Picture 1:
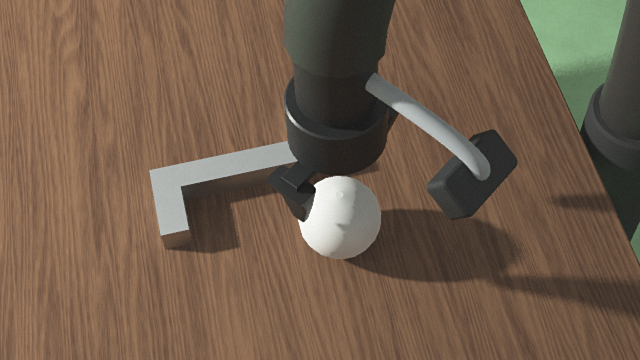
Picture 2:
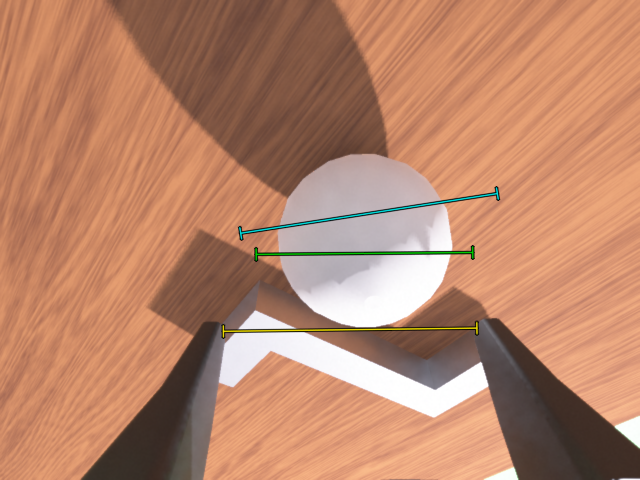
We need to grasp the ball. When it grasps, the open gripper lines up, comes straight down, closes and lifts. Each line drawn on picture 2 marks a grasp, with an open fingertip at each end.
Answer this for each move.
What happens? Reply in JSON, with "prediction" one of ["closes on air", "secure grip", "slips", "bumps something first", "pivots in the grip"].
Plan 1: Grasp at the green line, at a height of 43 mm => {"prediction": "secure grip"}
